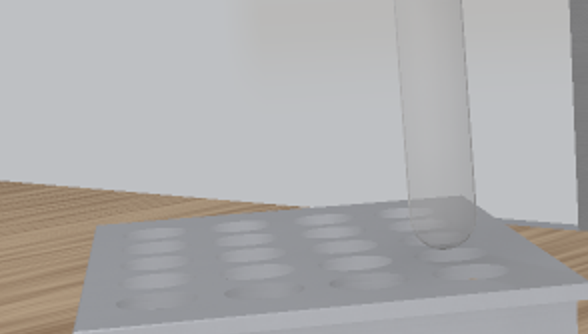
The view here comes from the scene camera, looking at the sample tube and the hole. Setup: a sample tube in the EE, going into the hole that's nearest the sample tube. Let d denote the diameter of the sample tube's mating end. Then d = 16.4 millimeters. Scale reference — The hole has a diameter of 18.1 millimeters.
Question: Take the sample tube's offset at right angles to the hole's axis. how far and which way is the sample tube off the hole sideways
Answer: 1.3 mm left
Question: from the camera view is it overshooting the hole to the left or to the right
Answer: to the left
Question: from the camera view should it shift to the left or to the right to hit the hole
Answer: to the right
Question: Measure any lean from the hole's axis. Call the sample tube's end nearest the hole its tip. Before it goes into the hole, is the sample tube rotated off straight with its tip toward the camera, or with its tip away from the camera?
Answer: It's rotated with its tip toward the camera.
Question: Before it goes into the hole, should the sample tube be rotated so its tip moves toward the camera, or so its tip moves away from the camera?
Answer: It should be rotated so its tip moves away from the camera.
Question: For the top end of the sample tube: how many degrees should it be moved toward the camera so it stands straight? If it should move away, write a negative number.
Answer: +3°
